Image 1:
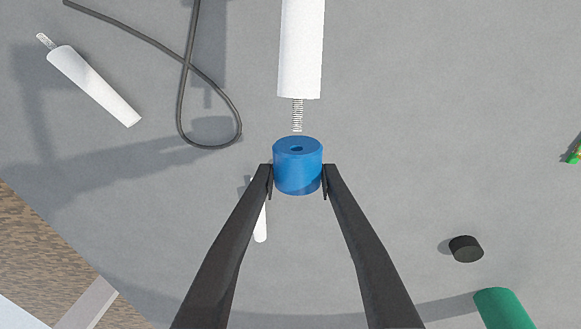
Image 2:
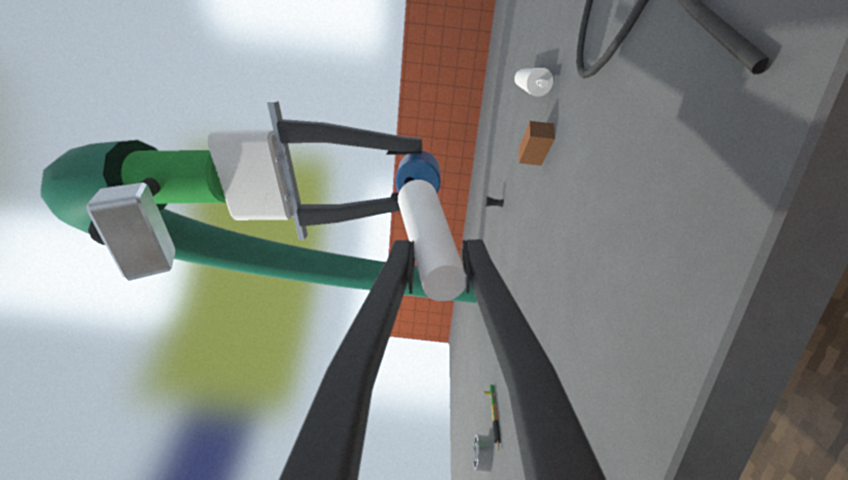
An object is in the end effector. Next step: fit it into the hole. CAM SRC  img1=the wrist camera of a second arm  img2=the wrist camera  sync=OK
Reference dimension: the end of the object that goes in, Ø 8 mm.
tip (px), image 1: [296, 130]
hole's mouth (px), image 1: [296, 148]
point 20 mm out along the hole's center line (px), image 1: [296, 120]
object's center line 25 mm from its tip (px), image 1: [298, 92]
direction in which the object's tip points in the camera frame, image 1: [-0.05, 0.93, 0.35]
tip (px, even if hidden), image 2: [413, 186]
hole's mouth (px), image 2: [410, 182]
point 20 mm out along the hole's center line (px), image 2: [408, 190]
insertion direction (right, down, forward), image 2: [0.00, -0.47, 0.88]
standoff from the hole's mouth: 11.6 mm
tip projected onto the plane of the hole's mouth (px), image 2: [414, 182]
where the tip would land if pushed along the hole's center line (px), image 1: [296, 145]
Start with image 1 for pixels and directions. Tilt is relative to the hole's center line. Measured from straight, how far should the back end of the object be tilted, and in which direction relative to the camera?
10°, toward the camera
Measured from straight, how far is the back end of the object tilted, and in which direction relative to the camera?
10°, away from the camera
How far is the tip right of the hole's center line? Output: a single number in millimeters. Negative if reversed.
0.1
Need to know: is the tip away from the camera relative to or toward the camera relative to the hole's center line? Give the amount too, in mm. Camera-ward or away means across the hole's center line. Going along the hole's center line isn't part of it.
3.7 mm away
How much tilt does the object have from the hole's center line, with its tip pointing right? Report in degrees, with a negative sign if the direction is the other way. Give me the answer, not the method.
-3
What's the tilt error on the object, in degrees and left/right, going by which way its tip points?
3° left
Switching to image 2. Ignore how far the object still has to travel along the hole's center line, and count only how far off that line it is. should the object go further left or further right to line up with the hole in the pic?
further left
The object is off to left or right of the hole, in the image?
Right
